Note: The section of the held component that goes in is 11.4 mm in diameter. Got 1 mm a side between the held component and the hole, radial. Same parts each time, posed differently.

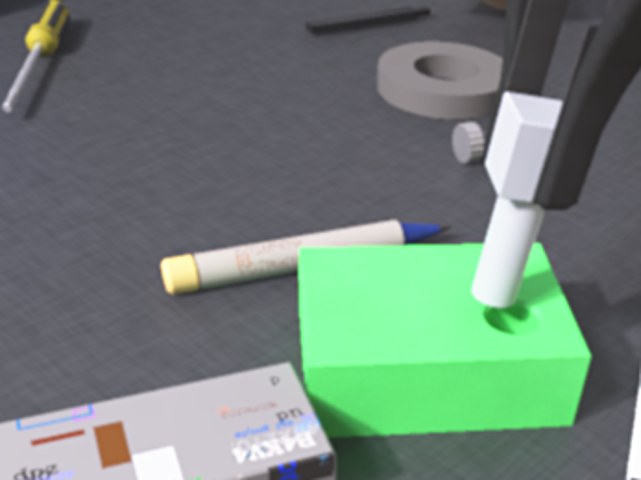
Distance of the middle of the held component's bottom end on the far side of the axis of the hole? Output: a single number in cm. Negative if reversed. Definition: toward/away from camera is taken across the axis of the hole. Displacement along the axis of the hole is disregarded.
0.3
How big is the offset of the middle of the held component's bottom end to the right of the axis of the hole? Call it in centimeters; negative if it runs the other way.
-0.6
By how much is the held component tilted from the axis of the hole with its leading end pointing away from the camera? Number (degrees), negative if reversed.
-5
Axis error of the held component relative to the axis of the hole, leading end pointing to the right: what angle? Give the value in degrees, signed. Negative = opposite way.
-7
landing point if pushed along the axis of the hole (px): (492, 305)
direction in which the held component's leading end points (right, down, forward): [-0.20, 0.76, 0.61]

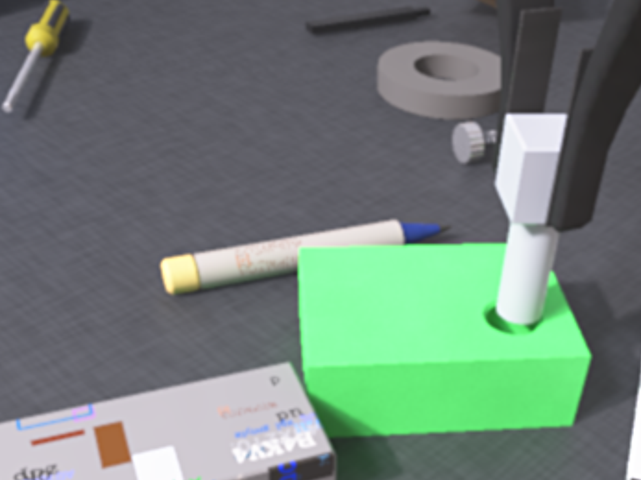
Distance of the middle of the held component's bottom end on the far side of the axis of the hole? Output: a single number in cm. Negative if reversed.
0.1
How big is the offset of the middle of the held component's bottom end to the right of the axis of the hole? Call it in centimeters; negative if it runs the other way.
0.1
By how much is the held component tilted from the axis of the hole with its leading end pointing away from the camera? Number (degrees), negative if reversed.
0
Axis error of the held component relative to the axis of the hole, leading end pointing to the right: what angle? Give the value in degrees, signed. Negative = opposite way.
0
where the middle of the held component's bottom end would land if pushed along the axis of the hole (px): (518, 315)
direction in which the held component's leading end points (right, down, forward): [-0.07, 0.74, 0.67]

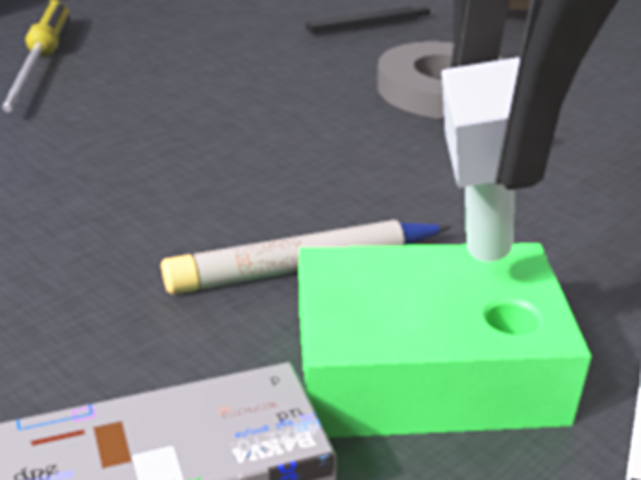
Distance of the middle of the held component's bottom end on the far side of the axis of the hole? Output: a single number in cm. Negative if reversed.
1.0
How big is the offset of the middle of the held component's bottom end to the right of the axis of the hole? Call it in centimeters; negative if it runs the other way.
-0.9
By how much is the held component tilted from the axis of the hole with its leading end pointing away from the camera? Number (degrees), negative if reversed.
18
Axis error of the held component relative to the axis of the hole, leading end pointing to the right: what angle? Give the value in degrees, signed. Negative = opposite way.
5
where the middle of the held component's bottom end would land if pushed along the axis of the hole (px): (483, 287)
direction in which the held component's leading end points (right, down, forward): [0.08, 0.51, 0.86]

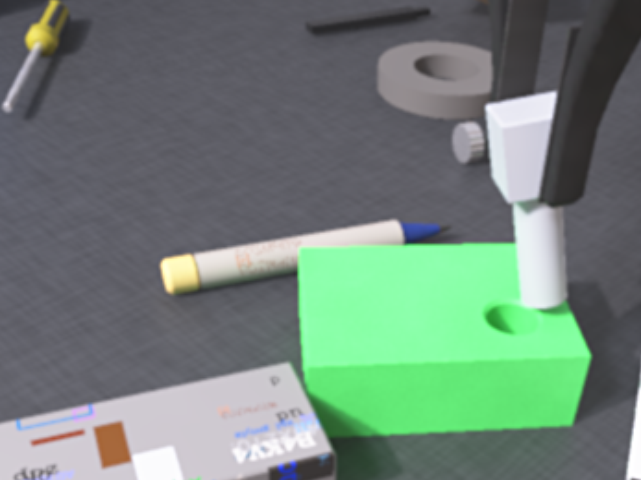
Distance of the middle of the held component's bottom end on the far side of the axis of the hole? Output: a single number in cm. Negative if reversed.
0.5
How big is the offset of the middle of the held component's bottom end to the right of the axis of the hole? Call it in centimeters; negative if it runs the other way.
0.7
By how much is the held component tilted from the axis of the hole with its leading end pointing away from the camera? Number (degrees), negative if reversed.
-5
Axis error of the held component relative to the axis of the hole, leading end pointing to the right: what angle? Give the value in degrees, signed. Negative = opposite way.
14
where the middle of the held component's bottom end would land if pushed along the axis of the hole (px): (541, 309)
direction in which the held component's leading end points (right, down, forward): [0.15, 0.81, 0.56]

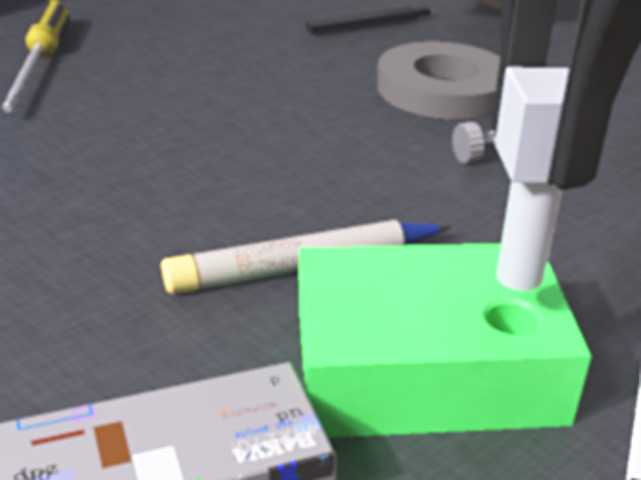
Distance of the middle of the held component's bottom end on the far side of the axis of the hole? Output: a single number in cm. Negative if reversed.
0.0
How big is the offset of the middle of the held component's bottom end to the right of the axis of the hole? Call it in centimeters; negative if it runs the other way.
0.0
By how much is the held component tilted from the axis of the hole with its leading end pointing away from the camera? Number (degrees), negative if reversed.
0
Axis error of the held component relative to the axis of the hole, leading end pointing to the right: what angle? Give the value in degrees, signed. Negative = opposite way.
0
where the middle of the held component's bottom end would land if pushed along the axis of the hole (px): (512, 316)
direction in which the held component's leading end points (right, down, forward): [-0.07, 0.74, 0.67]

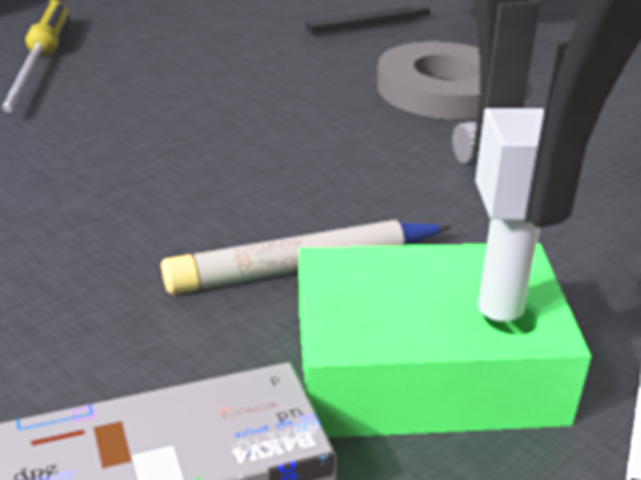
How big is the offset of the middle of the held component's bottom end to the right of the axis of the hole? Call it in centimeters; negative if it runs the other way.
-0.3
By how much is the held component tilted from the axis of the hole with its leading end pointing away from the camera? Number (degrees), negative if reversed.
0
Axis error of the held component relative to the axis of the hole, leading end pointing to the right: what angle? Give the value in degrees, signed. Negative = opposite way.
0
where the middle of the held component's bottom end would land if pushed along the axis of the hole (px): (499, 315)
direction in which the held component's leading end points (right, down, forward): [-0.07, 0.74, 0.67]

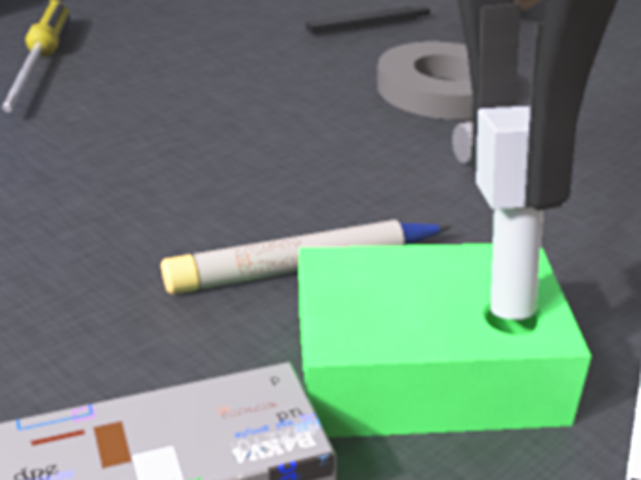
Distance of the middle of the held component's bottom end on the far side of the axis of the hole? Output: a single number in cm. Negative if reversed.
0.2
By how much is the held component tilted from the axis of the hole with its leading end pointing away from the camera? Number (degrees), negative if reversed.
-8
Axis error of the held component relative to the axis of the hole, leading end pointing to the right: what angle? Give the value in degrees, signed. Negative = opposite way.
6
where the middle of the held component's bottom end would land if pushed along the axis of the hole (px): (512, 311)
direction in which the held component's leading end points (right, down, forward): [0.02, 0.83, 0.56]

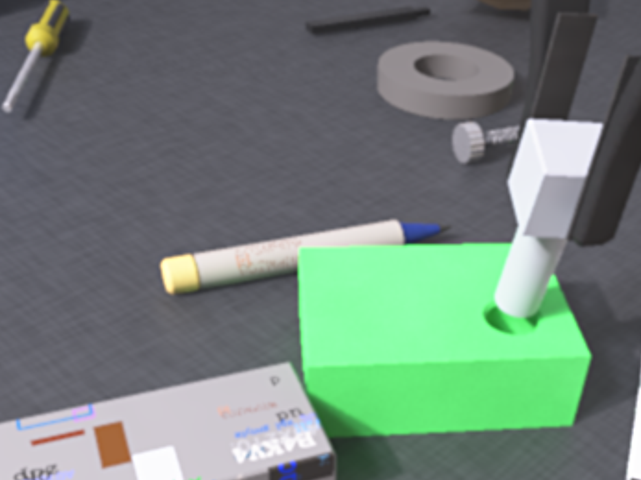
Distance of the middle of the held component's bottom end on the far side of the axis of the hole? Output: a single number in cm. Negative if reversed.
0.2
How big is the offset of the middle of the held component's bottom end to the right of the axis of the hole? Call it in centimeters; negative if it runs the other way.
0.0
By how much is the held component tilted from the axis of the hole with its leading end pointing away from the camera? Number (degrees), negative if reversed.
11
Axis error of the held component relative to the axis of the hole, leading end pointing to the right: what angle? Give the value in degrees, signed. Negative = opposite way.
-7
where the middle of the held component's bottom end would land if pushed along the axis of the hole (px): (515, 312)
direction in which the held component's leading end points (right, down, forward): [-0.15, 0.57, 0.81]
